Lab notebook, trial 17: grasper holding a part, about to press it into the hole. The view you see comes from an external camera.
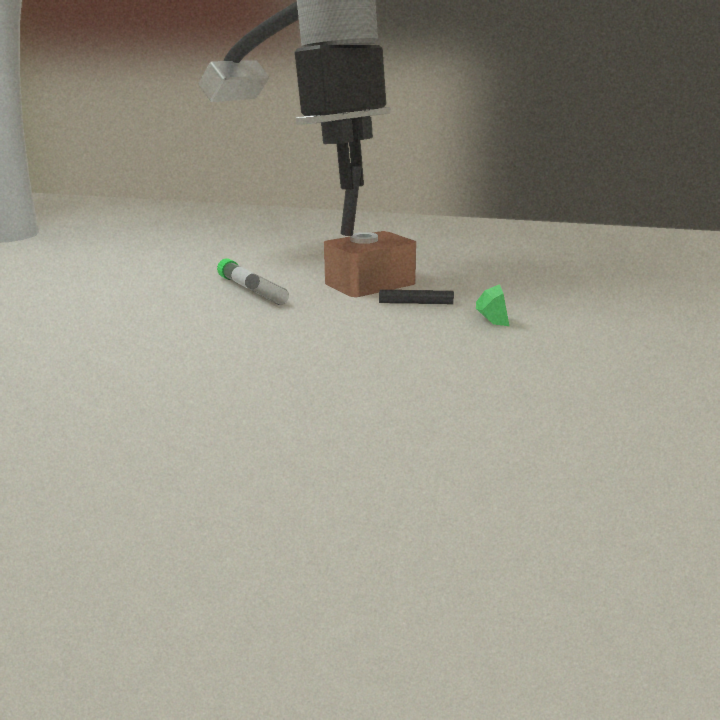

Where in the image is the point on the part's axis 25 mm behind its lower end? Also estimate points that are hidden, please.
(349, 208)
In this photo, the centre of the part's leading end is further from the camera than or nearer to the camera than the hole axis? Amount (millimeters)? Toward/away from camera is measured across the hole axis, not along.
Hard to tell from this view: probably between 9.0 mm nearer and 8.0 mm further. A closer look or another angle would help.
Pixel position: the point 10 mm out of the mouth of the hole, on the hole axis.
(364, 225)
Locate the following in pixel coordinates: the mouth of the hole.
(364, 235)
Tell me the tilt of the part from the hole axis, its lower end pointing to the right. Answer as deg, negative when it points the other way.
-7
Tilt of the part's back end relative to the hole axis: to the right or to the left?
Right
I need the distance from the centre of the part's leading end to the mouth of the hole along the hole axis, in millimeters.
2.8
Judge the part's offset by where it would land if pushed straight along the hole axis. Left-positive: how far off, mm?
16.8 mm
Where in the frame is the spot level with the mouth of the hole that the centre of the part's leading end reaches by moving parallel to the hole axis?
(346, 236)
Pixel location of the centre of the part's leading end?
(346, 233)
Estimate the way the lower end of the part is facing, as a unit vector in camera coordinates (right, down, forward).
[-0.12, 0.86, 0.49]
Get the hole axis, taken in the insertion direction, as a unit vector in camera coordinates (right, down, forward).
[0.01, 0.91, 0.41]
